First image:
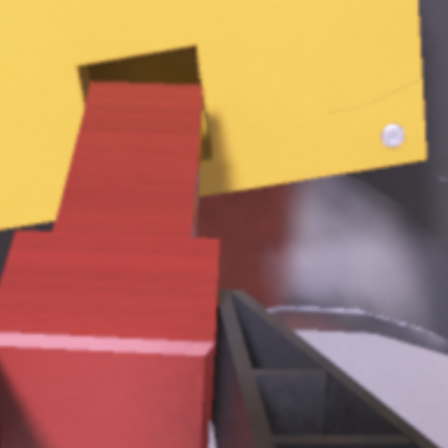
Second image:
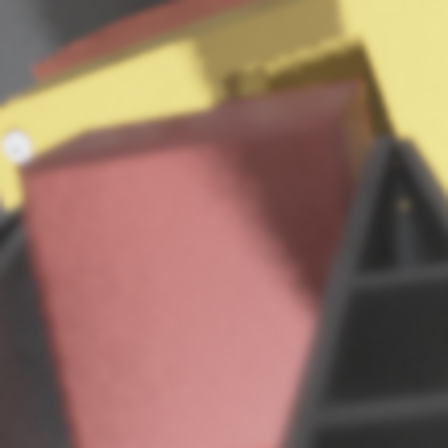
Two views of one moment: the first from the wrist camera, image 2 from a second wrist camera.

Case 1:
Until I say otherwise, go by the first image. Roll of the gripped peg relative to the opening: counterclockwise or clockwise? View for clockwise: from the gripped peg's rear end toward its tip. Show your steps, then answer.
Across its tip, its midline runs from (98, 131) to (194, 134)
Matched to the opening, that would run from (99, 138) to (194, 126)
So it's rolled about 10° clockwise
So: clockwise

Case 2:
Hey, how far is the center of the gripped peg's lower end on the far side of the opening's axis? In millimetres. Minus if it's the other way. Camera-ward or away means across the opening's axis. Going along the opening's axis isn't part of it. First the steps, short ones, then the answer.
The first image: tip at (146, 132), opening at (146, 114)
The second image: tip at (303, 156), opening at (315, 125)
Let g be the gap along the axis, d the offset away from the first image's camera, and s the offset to the right in the first image
s ≈ -0.2 mm
In the first image it looks 3.0 mm out along the axis: 0.33 g + 0.94 d = 3.0
In the second image it looks 4.1 mm out along the axis: 0.26 g - 0.6 d + 0.76 s = 4.1
Solving: g = 13.1 mm, d = -1.4 mm
So: -1.4

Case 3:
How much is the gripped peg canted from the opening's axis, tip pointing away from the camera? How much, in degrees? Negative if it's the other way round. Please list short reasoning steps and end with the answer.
If it were straight, the gripped peg would be seen about 20° from end-on
It's seen about 25° from end-on
Its rear end leans 25 - 20 = 5° away from the camera, so its tip points towards the camera
So: -5

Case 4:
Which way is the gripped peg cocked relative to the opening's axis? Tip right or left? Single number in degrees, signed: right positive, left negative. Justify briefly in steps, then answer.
Tip at (146, 132)
50 mm back along its center line: (121, 295)
If it were straight, that would be at (156, 267)
The difference has a component of 38.1 px left
At about 7.74 px/mm, that's 38.1 / 7.74 = 4.9 mm
Its rear end leans asin(4.9 / 50) = 6° that way, so its tip points right
So: 6
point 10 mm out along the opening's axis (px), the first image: (147, 134)
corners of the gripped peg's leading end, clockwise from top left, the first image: (98, 85), (196, 88), (193, 178), (99, 174)
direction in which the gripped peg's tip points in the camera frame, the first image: [0.09, -0.58, 0.81]
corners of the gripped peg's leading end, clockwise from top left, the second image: (232, 105), (354, 85), (373, 207), (253, 226)
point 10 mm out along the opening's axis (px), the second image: (303, 142)
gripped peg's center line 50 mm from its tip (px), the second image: (252, 229)
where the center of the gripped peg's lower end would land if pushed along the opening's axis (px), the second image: (319, 134)
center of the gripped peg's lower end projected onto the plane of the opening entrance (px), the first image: (144, 106)

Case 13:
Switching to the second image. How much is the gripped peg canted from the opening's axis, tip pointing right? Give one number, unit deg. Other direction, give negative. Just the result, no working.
-5

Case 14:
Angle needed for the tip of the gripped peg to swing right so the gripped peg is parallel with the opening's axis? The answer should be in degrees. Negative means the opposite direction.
5
